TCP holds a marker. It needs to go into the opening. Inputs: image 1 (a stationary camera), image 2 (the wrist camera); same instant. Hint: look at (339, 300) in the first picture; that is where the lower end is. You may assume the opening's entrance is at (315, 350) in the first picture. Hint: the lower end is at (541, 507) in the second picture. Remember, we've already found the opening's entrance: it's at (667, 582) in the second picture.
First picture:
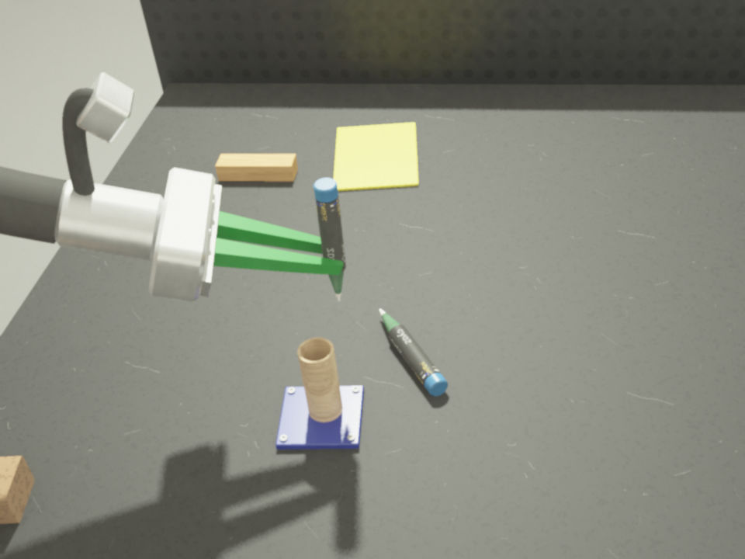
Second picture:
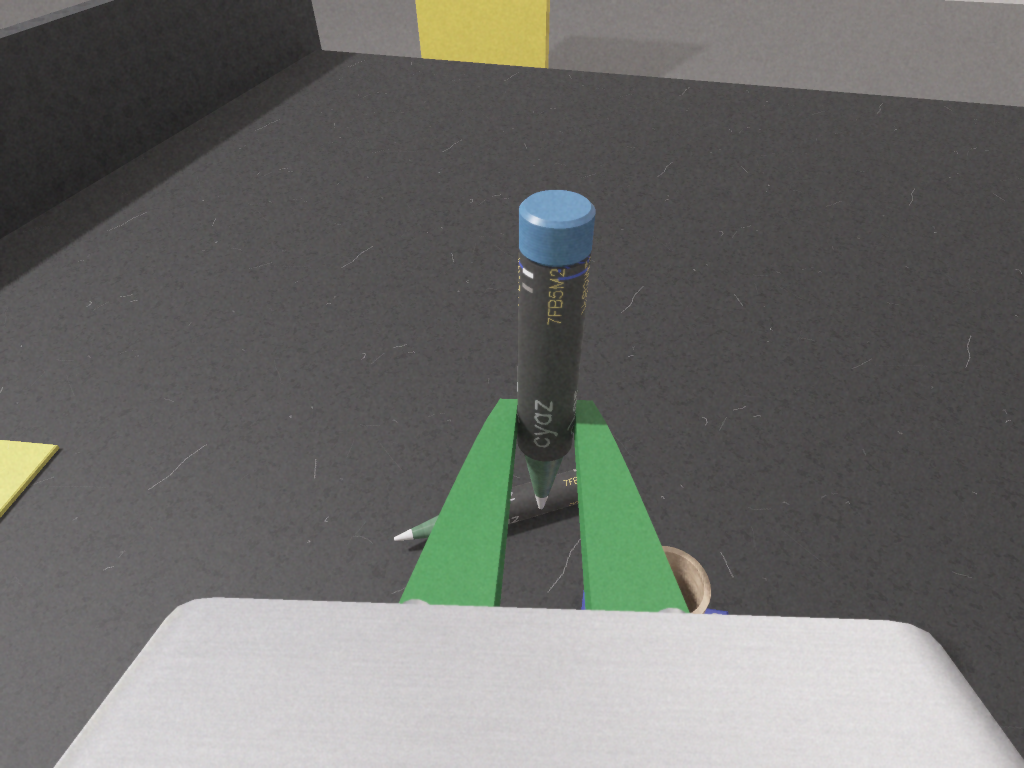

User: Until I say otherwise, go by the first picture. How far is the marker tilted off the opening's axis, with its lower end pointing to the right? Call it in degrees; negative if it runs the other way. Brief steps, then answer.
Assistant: Lower end at (339, 300)
50 mm back along its center line: (332, 247)
If it were straight, that would be at (331, 246)
The difference has a component of 1.2 px to the right
At about 1.43 px/mm, that's 1.2 / 1.43 = 0.8 mm
Its rear end leans asin(0.8 / 50) = 1° that way, so its lower end points to the left
Final answer: -1

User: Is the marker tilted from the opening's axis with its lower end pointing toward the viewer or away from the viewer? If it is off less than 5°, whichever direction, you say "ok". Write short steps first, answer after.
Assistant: If it were straight, the marker would be seen about 49° from end-on
It's seen about 48° from end-on
Its rear end leans 49 - 48 = 1° toward the viewer, so its lower end points away from the viewer
Final answer: ok

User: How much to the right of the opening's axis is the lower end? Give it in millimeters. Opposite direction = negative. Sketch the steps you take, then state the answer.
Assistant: Lower end at (339, 300), opening at (315, 350)
Gap along the axis ≈ 9.9 mm
Pushed straight in, it lands at (340, 310)
Its miss has a component of 30.8 px to the right
Scale that way ≈ 1.39 px/mm
Offset = 30.8 / 1.39 = 22.2 mm
Final answer: 22.2

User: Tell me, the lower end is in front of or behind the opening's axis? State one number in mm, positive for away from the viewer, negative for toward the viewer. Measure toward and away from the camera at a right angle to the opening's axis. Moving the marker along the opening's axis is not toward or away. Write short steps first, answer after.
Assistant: The first picture: lower end at (339, 300), opening at (315, 350)
The second picture: lower end at (541, 507), opening at (667, 582)
Let g be the gap along the axis, d the offset away from the first picture's camera, and s the offset to the right in the first picture
s ≈ 22.3 mm
In the first picture it looks 32.7 mm out along the axis: 0.72 g + 0.69 d - 0.02 s = 32.7
In the second picture it looks -43.7 mm across the axis (right is positive): -0.89 d - 0.46 s = -43.7
Solving: g = 10.0 mm, d = 37.6 mm
Final answer: 37.6
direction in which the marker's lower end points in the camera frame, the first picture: [0.07, 0.76, 0.65]
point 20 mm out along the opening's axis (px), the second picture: (679, 548)
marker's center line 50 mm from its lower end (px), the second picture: (547, 394)
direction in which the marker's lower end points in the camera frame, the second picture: [-0.01, 0.73, 0.69]
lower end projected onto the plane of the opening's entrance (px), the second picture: (540, 524)
